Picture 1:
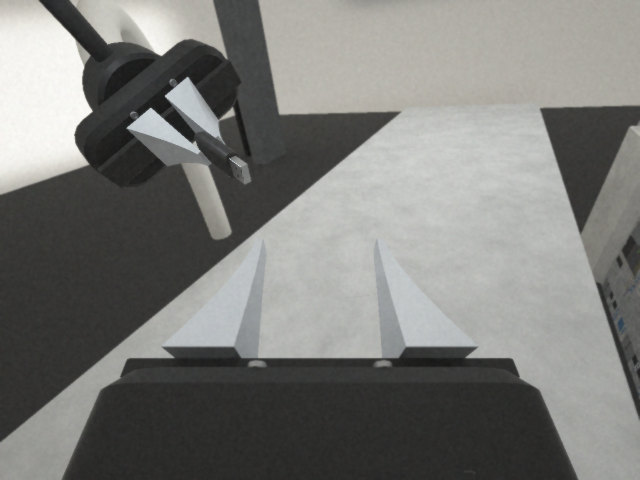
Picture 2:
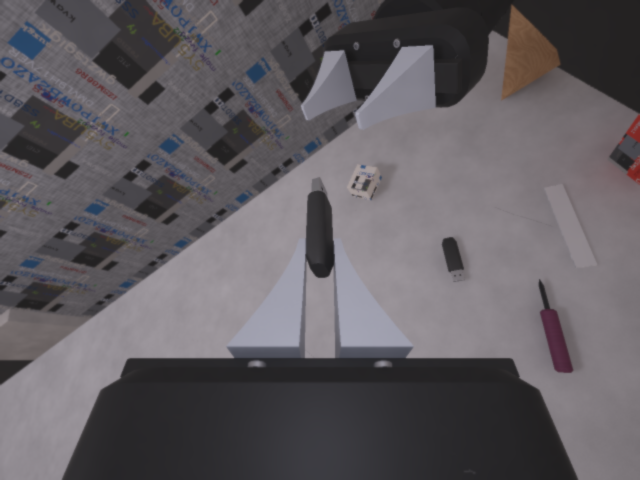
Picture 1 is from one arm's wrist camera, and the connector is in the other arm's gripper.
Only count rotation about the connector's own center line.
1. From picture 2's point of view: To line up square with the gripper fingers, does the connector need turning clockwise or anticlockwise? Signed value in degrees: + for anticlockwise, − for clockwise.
-20
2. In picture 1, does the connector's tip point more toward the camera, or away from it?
Toward
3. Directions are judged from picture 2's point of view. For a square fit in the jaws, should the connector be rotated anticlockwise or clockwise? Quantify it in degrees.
Clockwise, 20°
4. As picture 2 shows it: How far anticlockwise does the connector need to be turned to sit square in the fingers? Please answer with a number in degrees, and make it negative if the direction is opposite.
-20
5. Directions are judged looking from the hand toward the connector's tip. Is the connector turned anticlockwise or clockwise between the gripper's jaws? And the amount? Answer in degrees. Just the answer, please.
Anticlockwise, 20°
